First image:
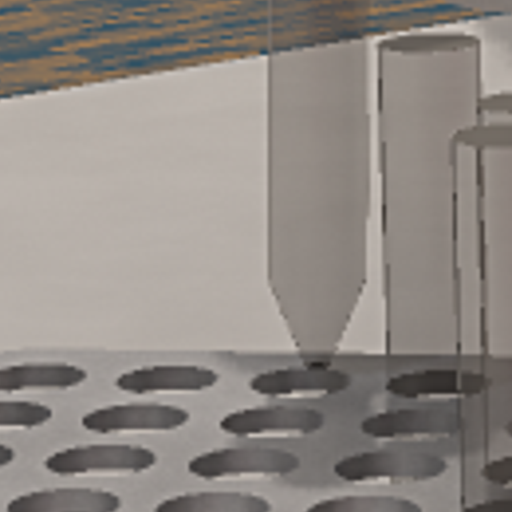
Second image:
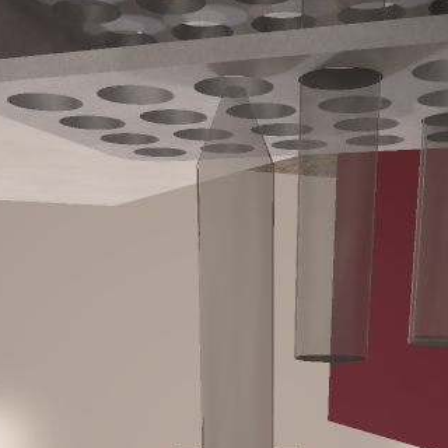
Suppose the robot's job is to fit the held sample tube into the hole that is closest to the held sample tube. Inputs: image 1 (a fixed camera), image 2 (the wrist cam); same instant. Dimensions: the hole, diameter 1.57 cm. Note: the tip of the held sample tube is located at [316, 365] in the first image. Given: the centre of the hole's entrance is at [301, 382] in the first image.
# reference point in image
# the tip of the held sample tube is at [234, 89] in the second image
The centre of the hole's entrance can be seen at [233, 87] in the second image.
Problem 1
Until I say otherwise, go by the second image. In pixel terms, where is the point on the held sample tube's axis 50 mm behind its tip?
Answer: [236, 357]

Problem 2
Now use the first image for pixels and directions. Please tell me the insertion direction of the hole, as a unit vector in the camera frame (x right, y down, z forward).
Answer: [0.05, 0.95, 0.29]

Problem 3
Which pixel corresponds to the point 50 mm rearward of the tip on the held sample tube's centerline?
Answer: [317, 36]

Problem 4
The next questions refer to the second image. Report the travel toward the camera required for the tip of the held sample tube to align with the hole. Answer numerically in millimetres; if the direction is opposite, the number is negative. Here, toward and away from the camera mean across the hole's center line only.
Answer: -4.7

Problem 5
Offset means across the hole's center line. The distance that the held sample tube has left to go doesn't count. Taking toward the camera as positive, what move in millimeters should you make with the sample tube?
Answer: -4.7 mm

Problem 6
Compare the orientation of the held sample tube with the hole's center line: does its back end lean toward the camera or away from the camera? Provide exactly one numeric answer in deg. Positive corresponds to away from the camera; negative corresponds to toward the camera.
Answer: -4

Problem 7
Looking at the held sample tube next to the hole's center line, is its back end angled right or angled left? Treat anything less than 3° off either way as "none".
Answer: none

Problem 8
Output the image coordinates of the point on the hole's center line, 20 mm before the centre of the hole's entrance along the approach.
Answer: [234, 197]

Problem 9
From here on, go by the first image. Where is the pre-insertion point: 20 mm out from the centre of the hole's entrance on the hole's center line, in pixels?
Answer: [296, 253]

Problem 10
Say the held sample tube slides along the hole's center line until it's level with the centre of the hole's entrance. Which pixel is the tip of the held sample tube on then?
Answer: [316, 374]

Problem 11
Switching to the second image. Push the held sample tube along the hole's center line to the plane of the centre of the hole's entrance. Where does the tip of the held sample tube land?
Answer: [234, 81]
